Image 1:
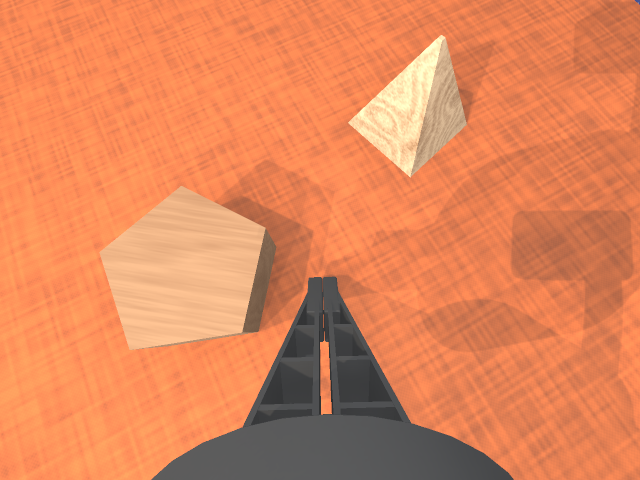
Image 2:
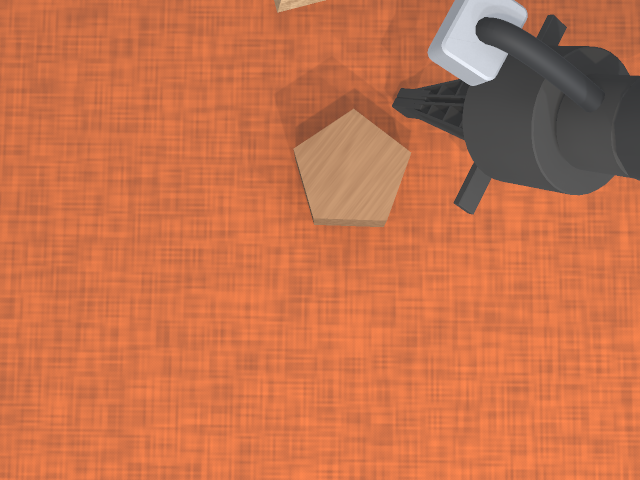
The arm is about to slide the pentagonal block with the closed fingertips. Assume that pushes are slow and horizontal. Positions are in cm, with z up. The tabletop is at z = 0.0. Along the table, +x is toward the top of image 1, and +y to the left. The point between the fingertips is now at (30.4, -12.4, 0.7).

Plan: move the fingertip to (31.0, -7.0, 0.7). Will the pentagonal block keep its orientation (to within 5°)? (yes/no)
yes

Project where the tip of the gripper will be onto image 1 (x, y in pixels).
(227, 279)

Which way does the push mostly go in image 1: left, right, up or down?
left

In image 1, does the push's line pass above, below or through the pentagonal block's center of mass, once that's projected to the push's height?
Through it
